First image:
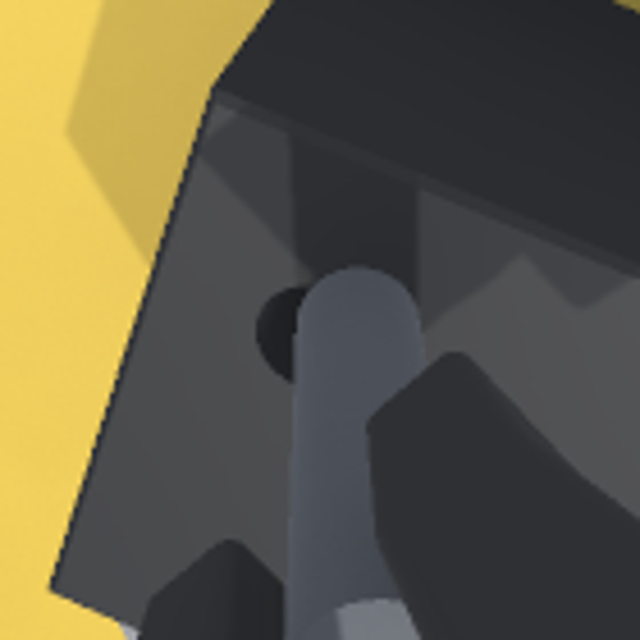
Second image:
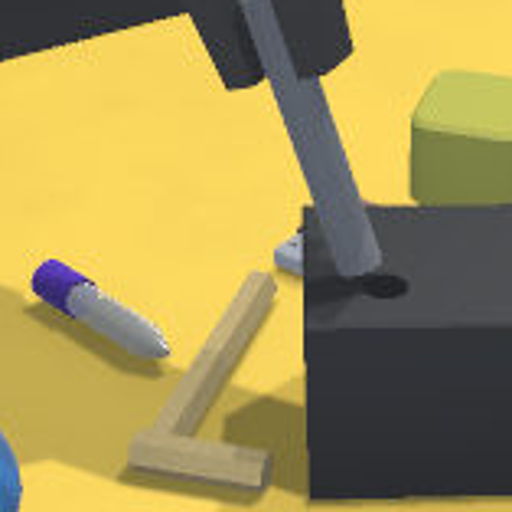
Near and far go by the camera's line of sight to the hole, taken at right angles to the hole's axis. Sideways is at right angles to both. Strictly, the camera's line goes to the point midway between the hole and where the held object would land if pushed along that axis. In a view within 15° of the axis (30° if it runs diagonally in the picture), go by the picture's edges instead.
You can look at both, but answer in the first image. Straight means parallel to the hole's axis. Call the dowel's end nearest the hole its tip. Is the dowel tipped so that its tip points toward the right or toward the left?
Its tip points toward the left.
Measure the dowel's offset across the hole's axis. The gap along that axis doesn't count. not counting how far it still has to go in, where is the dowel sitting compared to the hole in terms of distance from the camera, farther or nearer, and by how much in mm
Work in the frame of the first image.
nearer, 5.2 mm
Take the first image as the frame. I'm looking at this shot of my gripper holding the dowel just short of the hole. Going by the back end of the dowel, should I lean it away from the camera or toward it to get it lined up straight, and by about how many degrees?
Away from the camera, 18°
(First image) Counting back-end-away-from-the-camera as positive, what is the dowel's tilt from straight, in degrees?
-18 degrees
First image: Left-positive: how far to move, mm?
2.7 mm
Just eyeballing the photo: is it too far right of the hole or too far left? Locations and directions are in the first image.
It's too far right.
